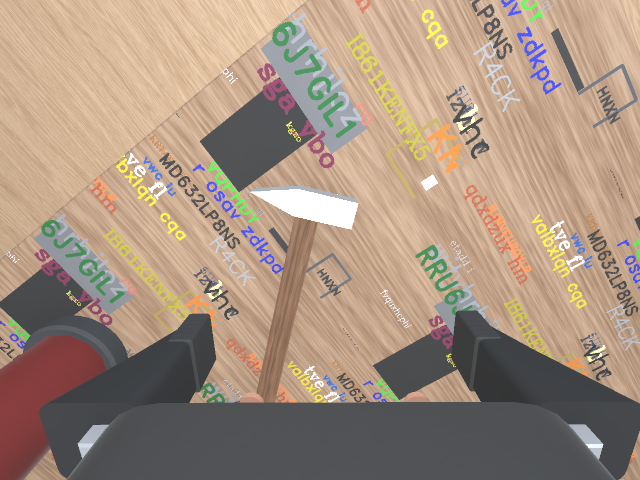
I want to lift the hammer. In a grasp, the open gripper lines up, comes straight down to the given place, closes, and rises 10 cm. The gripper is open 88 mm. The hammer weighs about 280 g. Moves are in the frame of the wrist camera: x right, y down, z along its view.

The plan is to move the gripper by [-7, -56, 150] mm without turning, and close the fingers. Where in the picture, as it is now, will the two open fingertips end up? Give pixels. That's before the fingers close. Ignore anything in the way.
[263, 216] and [369, 214]

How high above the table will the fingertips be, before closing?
8 mm

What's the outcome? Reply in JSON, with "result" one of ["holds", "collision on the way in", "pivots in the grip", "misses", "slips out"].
{"result": "holds"}
